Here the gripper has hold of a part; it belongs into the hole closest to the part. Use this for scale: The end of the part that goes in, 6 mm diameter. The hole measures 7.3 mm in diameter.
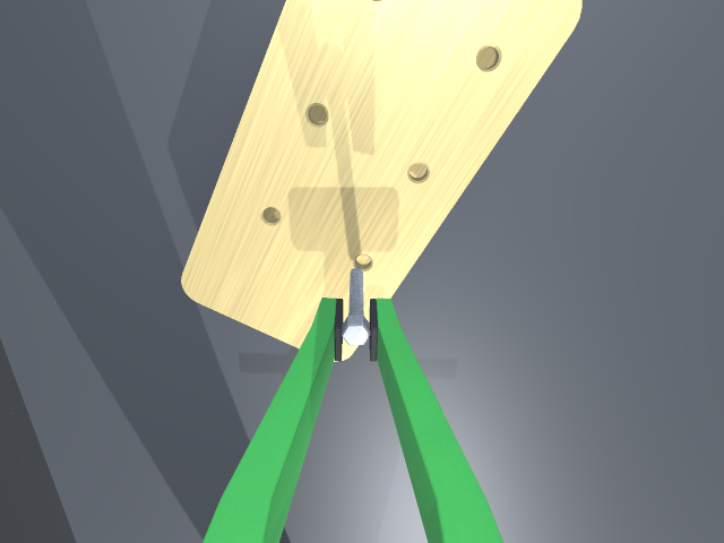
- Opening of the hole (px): (363, 262)
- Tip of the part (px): (356, 273)
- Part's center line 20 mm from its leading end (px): (356, 296)
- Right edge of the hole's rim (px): (371, 263)
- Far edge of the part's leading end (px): (356, 278)
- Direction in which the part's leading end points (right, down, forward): [-0.01, -0.48, 0.88]
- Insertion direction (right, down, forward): [0.05, -0.47, 0.88]
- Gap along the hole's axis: 3.9 mm
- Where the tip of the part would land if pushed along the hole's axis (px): (357, 269)
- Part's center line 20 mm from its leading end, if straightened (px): (353, 296)
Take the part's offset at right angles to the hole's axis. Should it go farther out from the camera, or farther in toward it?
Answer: Farther in toward the camera, 3.5 mm.
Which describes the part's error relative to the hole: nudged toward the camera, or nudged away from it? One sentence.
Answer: It's nudged away from the camera.
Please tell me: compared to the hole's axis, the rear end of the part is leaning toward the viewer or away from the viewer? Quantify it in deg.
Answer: 0 degrees
